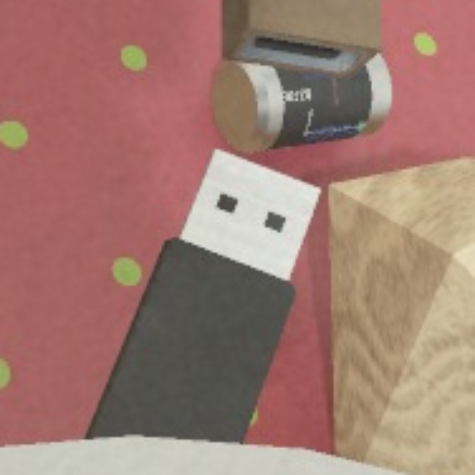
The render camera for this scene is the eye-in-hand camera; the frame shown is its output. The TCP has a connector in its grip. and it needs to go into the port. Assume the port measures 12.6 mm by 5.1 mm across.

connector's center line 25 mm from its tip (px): [184, 386]
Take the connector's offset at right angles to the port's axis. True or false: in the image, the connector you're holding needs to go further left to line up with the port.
False
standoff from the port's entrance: 13.9 mm
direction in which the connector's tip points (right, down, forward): [0.36, -0.86, 0.36]
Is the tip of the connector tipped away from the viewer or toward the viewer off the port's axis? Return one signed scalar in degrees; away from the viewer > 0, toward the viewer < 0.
+10
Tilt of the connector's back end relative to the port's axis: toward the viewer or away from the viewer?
toward
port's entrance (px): [300, 54]
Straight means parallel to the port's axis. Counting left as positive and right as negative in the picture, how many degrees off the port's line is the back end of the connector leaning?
19°
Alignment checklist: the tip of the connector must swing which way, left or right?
left
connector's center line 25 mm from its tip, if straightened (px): [265, 409]
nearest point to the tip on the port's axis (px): [302, 174]
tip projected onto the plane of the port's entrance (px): [263, 56]
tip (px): [264, 176]
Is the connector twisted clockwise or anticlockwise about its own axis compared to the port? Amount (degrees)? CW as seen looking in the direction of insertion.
anticlockwise, 13 deg
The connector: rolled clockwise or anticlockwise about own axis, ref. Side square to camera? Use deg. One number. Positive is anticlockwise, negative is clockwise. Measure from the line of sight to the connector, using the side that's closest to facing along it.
-1
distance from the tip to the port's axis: 4.0 mm
